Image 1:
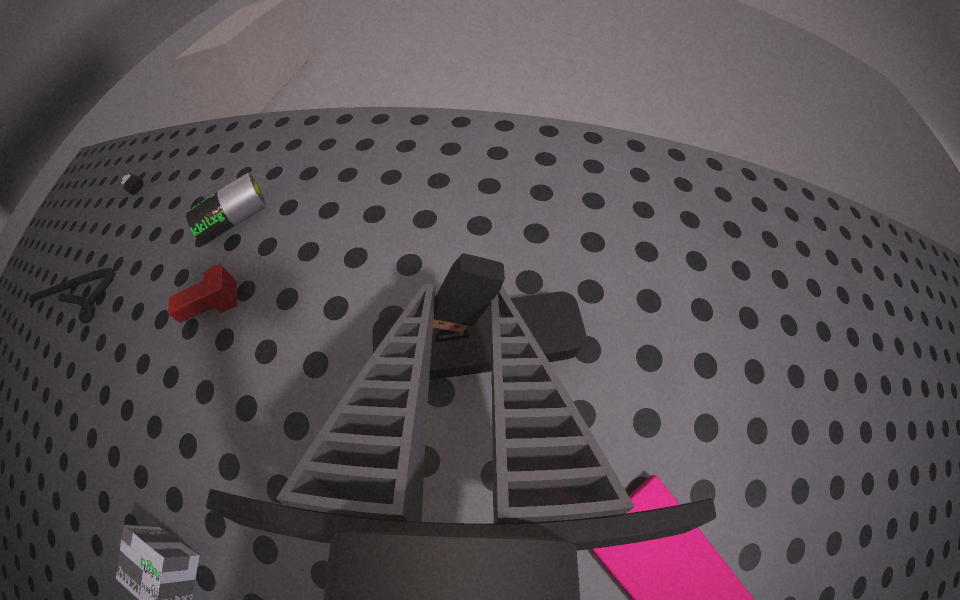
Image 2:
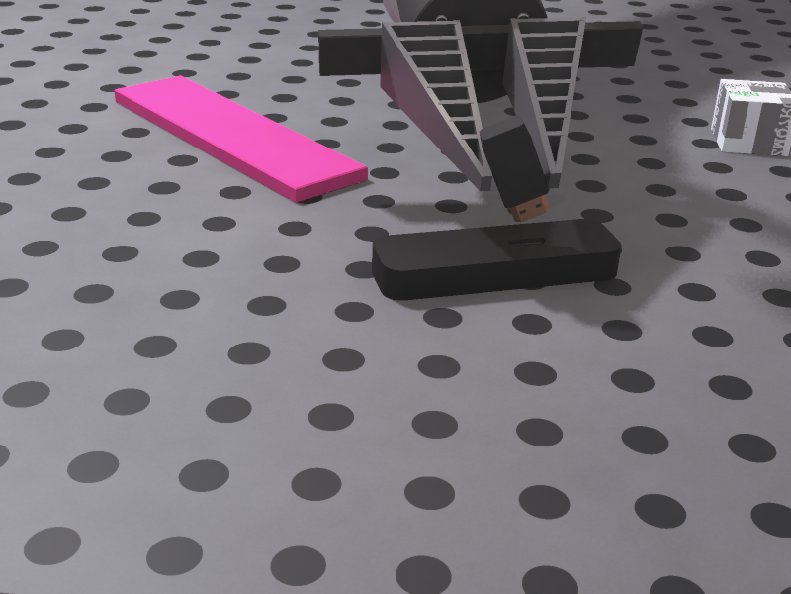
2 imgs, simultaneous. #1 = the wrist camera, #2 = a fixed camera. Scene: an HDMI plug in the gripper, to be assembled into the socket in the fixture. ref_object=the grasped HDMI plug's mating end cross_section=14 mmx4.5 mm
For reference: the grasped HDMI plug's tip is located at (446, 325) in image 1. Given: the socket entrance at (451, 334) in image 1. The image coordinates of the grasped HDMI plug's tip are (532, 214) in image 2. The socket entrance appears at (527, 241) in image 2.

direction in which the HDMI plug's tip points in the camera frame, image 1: [-0.37, 0.53, 0.76]
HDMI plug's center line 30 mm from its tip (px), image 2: (508, 149)
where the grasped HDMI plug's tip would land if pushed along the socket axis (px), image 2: (529, 241)
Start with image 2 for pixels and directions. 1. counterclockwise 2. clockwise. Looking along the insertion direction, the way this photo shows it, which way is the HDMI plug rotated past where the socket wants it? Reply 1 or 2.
2
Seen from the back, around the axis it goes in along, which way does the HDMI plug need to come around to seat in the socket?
Counterclockwise
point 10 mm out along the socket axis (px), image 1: (449, 324)
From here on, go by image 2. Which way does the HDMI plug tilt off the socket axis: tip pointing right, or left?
right
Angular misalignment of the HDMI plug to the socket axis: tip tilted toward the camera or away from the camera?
away
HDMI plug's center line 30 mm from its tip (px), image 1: (472, 283)
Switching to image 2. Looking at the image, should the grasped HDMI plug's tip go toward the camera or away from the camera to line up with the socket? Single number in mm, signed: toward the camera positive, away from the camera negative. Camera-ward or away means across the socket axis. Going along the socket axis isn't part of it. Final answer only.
1
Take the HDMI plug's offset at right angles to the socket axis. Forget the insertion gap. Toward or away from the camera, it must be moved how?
Toward the camera
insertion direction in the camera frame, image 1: [0.03, 0.47, 0.88]
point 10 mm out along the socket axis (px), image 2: (529, 217)
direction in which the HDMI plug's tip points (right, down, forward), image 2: [0.36, 0.72, 0.59]
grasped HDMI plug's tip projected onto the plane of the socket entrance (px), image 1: (448, 335)
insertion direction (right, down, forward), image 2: [-0.03, 0.87, 0.50]
